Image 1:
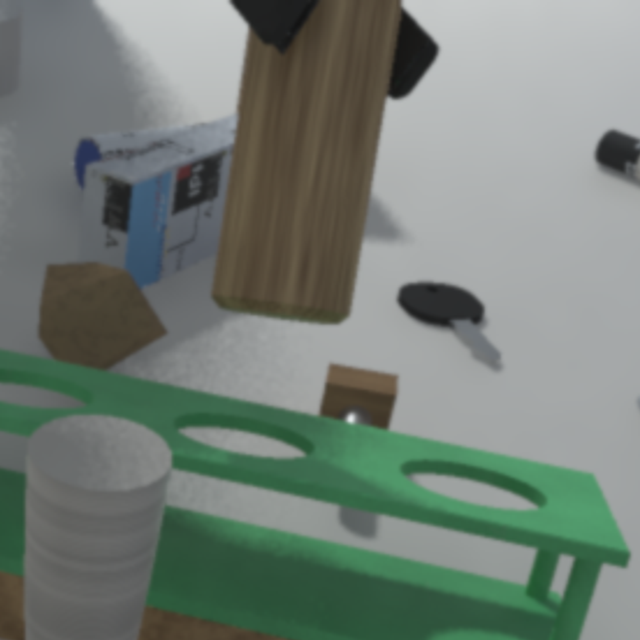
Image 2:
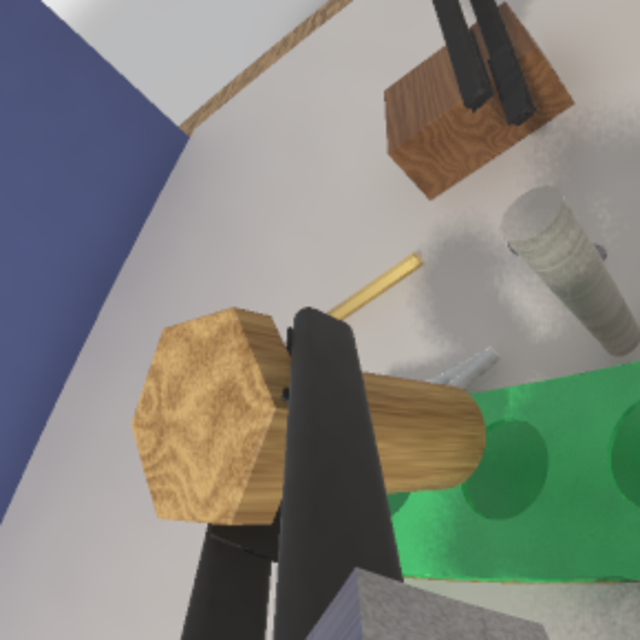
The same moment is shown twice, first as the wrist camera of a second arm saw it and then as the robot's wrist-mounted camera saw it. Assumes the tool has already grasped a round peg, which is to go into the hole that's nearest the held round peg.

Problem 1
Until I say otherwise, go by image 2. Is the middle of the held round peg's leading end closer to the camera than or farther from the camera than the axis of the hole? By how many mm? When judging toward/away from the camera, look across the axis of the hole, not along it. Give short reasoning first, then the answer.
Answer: Image 2: tip at (444, 437), hole at (502, 468)
Image 1: tip at (278, 316), hole at (243, 434)
Let g be the gap along the axis, d the offset away from image 2's camera, and s the offset downward in image 2
s ≈ -2.8 mm
In image 2 it looks 16.8 mm out along the axis: 0.56 g + 0.83 d + 0.01 s = 16.8
In image 1 it looks 23.2 mm out along the axis: 0.97 g - 0.1 d + 0.22 s = 23.2
Solving: g = 24.9 mm, d = 3.5 mm
Answer: 3.5 mm farther
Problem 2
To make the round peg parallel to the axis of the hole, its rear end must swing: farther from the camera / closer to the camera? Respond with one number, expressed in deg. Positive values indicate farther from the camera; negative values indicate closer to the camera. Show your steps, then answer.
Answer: Tip at (444, 437)
50 mm back along its center line: (303, 428)
If it were straight, that would be at (297, 381)
The difference has a component of 19.2 px closer to the camera
At about 3.09 px/mm, that's 19.2 / 3.09 = 6.2 mm
Its rear end leans asin(6.2 / 50) = 7° that way, so its tip points farther from the camera
Answer: 7
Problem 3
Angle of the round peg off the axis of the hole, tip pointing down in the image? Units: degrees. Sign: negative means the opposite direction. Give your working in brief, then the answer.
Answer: Tip at (444, 437)
50 mm back along its center line: (303, 428)
If it were straight, that would be at (297, 381)
The difference has a component of 41.2 px down in the image
At about 4.95 px/mm, that's 41.2 / 4.95 = 8.3 mm
Its rear end leans asin(8.3 / 50) = 10° that way, so its tip points up in the image
Answer: -10
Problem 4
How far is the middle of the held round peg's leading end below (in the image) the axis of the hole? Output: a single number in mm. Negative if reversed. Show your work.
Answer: Tip at (444, 437), hole at (502, 468)
Gap along the axis ≈ 24.9 mm
Pushed straight in, it lands at (496, 456)
Its miss has a component of 10.0 px up in the image
Scale that way ≈ 3.62 px/mm
Offset = 10.0 / 3.62 = 2.8 mm
Answer: -2.8
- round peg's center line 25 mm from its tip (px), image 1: (299, 182)
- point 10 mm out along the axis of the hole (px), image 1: (253, 385)
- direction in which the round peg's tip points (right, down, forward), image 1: [-0.14, 0.98, 0.15]
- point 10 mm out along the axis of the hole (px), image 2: (483, 462)
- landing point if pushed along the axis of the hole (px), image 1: (252, 441)
